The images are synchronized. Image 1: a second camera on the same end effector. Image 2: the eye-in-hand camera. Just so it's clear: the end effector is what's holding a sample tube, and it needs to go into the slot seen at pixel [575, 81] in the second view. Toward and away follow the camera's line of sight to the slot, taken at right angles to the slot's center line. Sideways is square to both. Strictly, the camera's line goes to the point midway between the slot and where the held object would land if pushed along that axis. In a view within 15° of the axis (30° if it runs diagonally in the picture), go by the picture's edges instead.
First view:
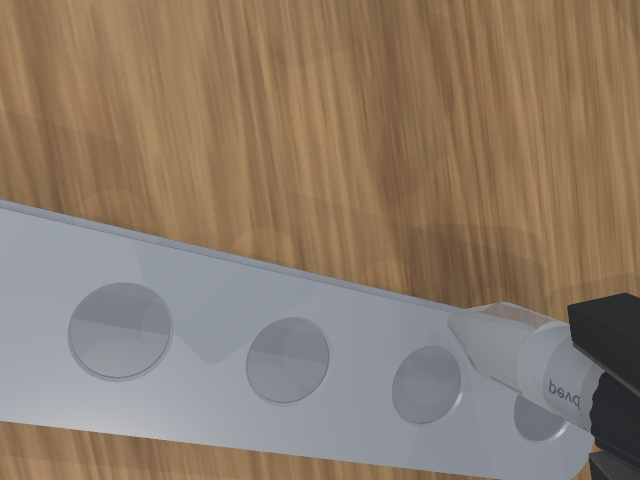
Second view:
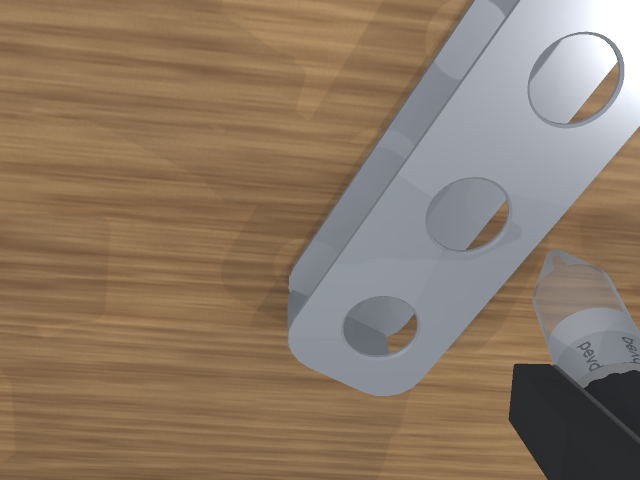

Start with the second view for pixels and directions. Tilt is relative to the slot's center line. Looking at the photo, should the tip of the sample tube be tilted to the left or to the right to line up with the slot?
To the left.
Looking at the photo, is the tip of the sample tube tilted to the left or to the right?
To the right.
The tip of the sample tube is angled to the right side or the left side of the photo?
It is angled to the right side.
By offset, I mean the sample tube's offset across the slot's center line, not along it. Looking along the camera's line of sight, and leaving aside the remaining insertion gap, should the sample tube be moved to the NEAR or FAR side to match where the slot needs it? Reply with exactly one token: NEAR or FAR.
NEAR
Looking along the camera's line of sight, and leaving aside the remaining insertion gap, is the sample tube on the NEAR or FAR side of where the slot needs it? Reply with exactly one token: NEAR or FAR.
FAR
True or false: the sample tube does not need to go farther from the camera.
True
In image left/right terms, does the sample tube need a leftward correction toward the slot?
No
